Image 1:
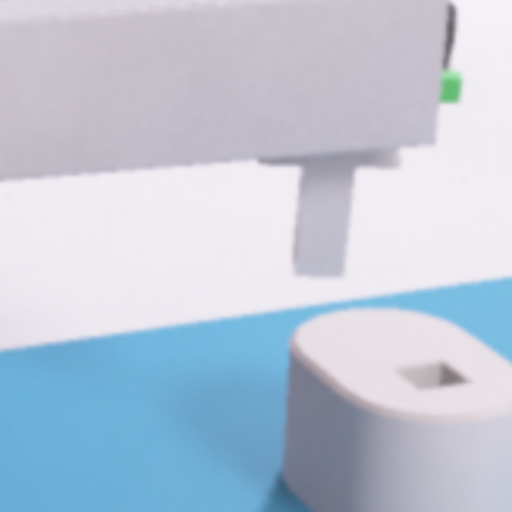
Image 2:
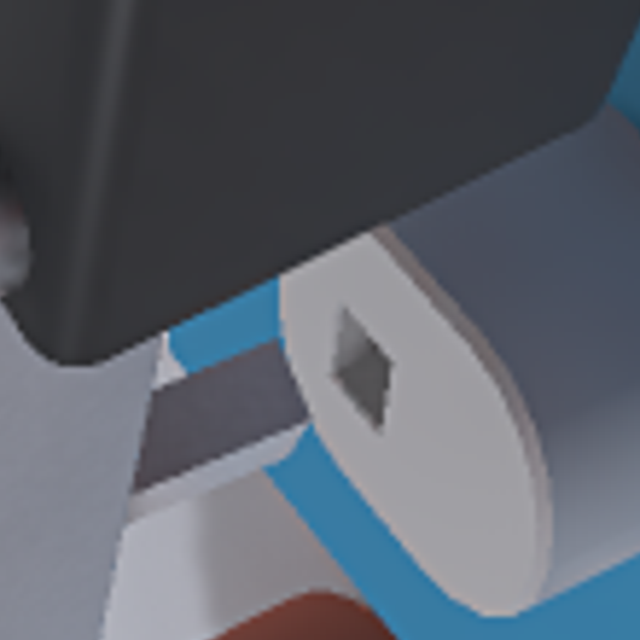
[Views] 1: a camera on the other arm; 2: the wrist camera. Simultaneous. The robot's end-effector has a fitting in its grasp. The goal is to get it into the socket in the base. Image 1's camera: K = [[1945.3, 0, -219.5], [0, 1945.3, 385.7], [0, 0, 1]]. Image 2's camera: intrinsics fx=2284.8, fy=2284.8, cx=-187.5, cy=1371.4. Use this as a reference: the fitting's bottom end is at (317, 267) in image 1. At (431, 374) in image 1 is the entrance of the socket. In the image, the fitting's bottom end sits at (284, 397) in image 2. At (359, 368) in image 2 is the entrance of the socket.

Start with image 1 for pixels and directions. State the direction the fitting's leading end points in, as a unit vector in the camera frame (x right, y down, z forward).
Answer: [0.04, 0.88, 0.48]
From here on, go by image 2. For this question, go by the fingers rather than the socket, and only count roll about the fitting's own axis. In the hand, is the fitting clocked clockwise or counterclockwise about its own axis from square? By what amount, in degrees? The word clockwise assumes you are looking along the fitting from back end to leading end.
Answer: 13 deg clockwise
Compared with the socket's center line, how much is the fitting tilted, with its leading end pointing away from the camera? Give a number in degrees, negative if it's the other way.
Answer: -3
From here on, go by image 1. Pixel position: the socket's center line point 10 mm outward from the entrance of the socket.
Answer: (439, 280)
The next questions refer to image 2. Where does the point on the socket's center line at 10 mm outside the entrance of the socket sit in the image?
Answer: (211, 442)
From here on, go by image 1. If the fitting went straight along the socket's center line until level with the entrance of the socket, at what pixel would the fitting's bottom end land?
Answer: (311, 361)
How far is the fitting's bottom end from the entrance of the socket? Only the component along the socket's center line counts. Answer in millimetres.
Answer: 10 mm
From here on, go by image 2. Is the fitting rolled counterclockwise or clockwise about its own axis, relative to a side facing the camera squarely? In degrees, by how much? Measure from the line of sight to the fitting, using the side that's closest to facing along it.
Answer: Can't tell exactly from this view: probably between 1 deg clockwise and 29 deg counterclockwise. A closer look or another angle would help.
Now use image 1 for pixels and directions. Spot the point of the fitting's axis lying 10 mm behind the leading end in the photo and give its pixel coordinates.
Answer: (327, 173)
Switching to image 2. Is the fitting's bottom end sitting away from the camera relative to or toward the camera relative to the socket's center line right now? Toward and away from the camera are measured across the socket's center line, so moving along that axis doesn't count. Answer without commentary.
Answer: toward
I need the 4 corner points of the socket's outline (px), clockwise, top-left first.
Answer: (339, 303), (389, 363), (378, 432), (330, 373)
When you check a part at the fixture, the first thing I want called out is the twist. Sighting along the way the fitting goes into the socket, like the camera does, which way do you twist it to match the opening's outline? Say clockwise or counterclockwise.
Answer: counterclockwise
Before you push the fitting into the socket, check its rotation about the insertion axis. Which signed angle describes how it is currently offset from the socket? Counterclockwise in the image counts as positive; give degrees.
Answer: -22°
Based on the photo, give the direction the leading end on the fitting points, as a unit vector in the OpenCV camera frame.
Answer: [0.91, -0.40, 0.05]
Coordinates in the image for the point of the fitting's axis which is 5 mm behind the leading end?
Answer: (199, 433)
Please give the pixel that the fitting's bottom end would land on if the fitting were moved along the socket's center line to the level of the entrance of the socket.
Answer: (447, 316)
